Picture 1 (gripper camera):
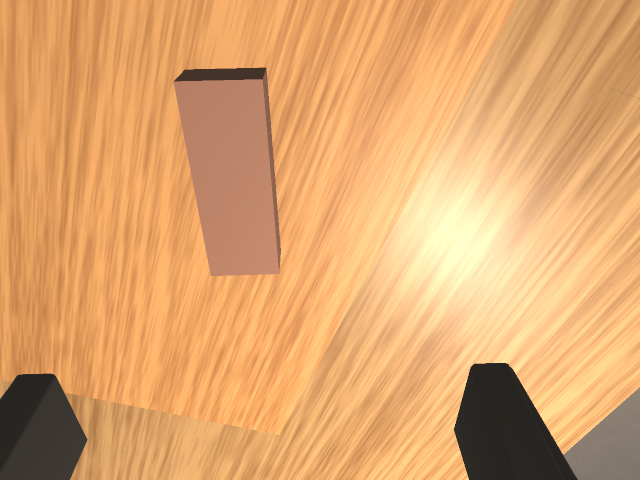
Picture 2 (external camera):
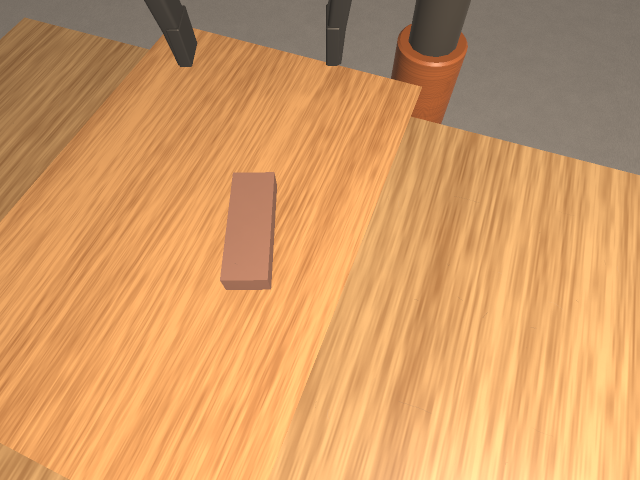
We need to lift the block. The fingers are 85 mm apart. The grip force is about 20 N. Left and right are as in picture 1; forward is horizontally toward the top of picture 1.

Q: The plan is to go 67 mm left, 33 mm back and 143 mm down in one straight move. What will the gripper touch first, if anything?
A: Nothing
